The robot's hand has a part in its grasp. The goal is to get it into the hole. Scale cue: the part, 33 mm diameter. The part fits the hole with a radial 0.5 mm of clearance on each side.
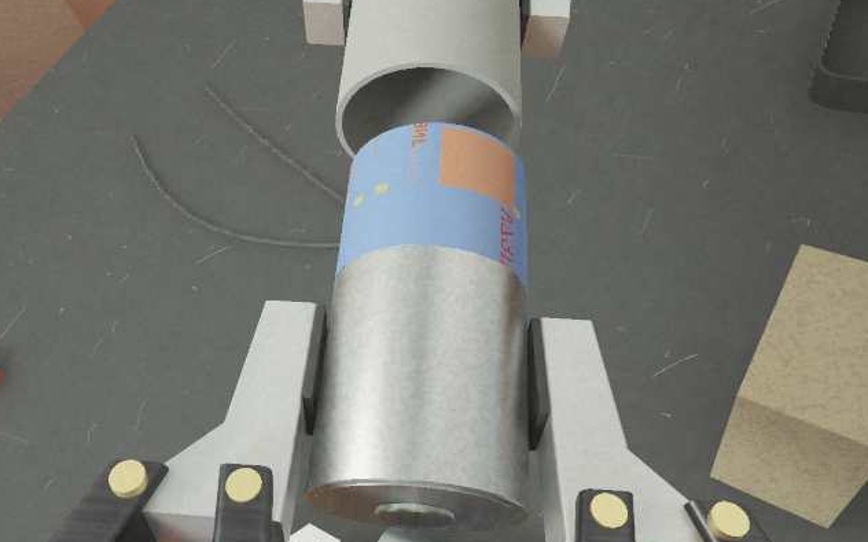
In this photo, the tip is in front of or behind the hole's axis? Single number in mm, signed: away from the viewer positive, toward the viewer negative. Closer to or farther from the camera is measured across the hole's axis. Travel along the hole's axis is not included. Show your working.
Tip at (436, 180), hole at (427, 131)
Gap along the axis ≈ 11.8 mm
Pushed straight in, it lands at (439, 132)
Its miss has a component of 0.4 px away from the viewer
Scale that way ≈ 3.36 px/mm
Offset = 0.4 / 3.36 = 0.1 mm
Final answer: 0.1

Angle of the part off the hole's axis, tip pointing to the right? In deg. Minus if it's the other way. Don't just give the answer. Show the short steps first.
Tip at (436, 180)
50 mm back along its center line: (419, 437)
If it were straight, that would be at (423, 439)
The difference has a component of 3.4 px to the left
At about 6.44 px/mm, that's 3.4 / 6.44 = 0.5 mm
Its rear end leans asin(0.5 / 50) = 1° that way, so its tip points to the right
Final answer: 1

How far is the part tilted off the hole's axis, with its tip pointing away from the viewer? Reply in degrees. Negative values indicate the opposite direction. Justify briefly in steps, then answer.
If it were straight, the part would be seen about 53° from end-on
It's seen about 52° from end-on
Its rear end leans 53 - 52 = 1° toward the viewer, so its tip points away from the viewer
Final answer: 1

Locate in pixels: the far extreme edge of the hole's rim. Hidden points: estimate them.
(424, 182)

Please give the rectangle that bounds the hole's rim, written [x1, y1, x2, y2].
[342, 67, 514, 183]

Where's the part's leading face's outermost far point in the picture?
(433, 228)

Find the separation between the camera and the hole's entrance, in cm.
14.4 cm

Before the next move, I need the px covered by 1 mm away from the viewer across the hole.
3.4

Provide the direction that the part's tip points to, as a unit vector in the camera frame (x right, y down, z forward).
[0.09, -0.87, 0.49]

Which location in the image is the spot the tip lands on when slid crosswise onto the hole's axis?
(424, 179)
